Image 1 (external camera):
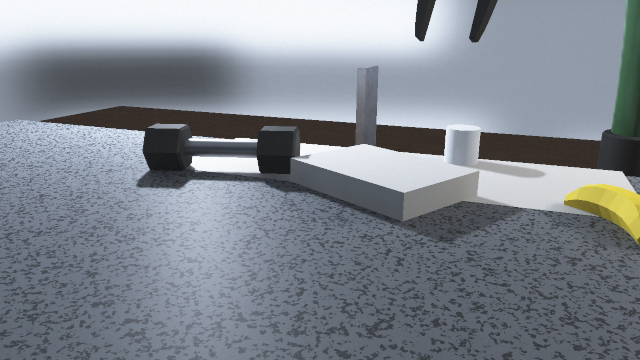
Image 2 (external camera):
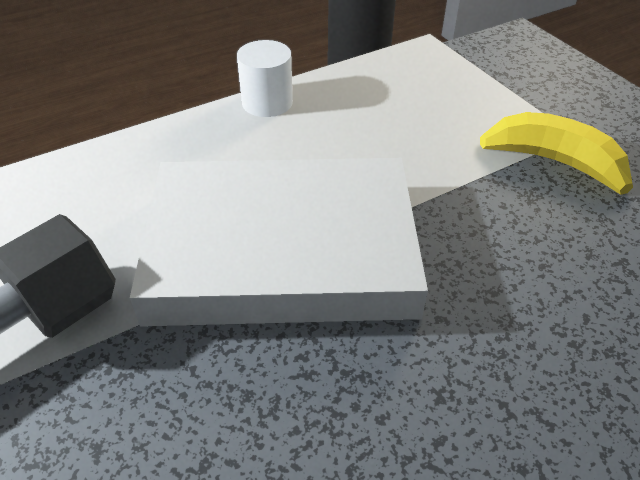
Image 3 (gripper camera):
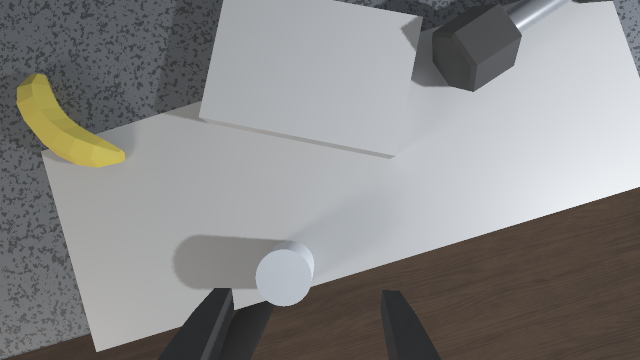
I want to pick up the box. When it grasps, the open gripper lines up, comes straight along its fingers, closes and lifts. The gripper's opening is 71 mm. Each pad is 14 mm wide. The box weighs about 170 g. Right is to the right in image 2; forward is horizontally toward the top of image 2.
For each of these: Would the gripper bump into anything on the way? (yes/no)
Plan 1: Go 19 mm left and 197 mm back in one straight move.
no
